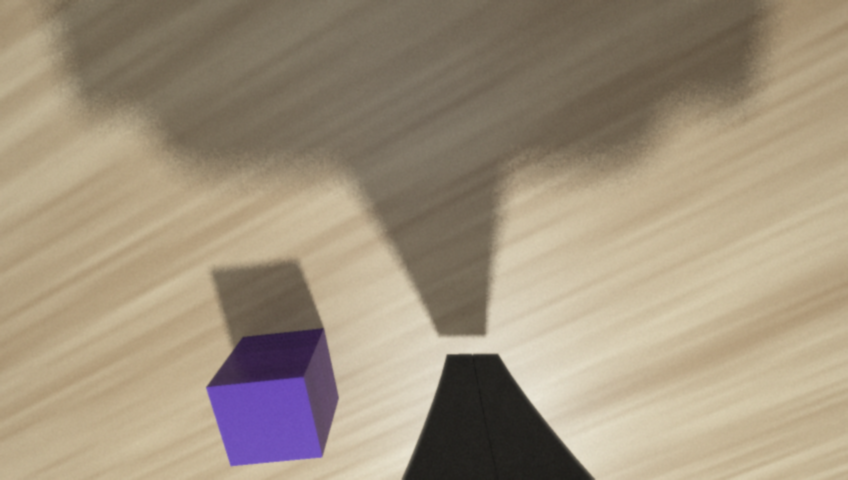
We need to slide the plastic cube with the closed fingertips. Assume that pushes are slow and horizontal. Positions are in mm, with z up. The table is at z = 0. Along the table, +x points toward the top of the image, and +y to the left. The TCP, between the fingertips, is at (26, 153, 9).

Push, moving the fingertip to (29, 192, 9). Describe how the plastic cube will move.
It slides, and turns counterclockwise by about 20° (seen from above).
